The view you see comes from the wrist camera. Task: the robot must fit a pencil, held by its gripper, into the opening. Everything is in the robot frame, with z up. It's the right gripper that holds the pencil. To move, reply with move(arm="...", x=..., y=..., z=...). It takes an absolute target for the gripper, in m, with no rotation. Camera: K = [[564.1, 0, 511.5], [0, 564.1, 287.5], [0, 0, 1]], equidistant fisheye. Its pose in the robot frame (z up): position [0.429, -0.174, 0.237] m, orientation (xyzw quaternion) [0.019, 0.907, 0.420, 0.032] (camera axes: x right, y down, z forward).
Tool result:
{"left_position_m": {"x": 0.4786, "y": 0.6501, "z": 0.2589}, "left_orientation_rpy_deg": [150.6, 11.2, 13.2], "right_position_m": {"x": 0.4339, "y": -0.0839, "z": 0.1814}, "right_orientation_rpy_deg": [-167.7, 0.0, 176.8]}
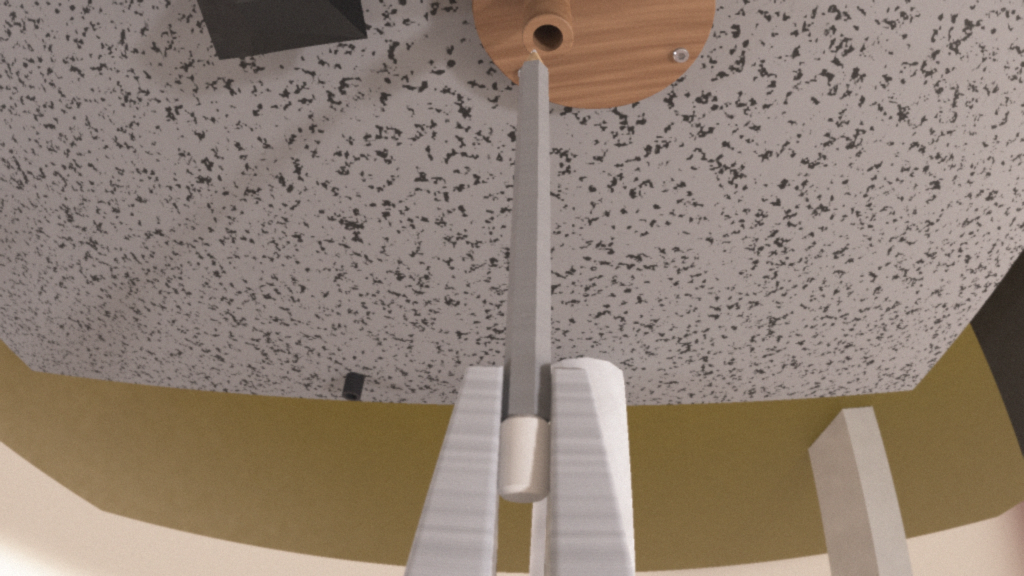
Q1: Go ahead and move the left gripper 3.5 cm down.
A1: move(arm="left", x=0.4786, y=0.6501, z=0.2239)
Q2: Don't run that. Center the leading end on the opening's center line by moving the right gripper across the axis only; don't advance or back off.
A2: move(arm="right", x=0.4293, y=-0.0864, z=0.1814)
